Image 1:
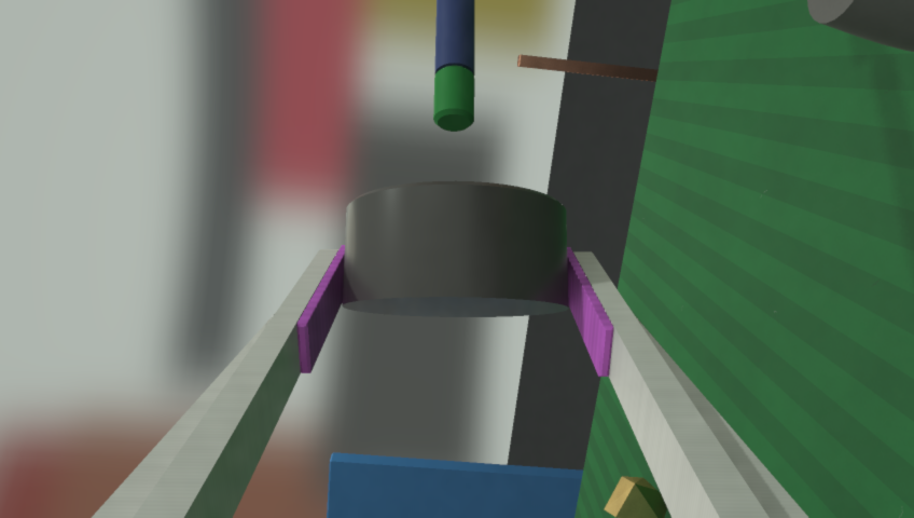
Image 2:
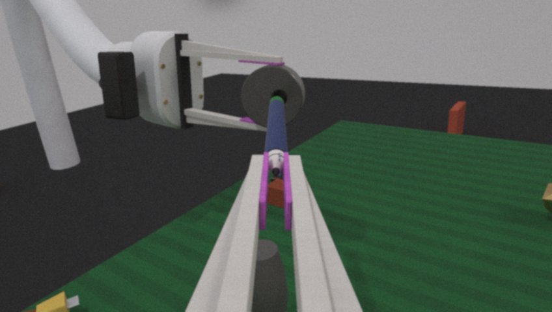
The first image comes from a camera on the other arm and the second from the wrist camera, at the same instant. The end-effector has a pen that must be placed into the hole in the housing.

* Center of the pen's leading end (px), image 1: (453, 123)
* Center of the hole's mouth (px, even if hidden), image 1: (456, 218)
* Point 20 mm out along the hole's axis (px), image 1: (457, 137)
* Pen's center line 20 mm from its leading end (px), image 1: (454, 54)
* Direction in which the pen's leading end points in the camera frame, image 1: [-0.01, 0.94, -0.33]
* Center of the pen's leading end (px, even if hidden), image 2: (276, 103)
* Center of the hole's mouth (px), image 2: (279, 98)
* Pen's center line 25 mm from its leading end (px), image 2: (276, 110)
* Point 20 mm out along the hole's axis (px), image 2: (275, 103)
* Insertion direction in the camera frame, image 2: [0.17, -0.30, 0.94]
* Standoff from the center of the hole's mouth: 24.3 mm
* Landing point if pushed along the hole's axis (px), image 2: (281, 97)
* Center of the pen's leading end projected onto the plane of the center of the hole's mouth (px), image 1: (452, 219)
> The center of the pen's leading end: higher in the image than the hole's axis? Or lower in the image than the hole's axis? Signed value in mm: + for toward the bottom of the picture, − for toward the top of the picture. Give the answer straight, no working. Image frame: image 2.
-1.0
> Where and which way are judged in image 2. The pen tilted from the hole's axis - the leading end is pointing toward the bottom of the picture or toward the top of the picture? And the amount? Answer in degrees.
0°
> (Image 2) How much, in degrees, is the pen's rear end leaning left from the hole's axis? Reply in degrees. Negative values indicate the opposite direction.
-9
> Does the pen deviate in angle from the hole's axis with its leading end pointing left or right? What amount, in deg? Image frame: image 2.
9° left
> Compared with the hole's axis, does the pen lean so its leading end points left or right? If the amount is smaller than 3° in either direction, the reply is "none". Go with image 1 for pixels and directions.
none
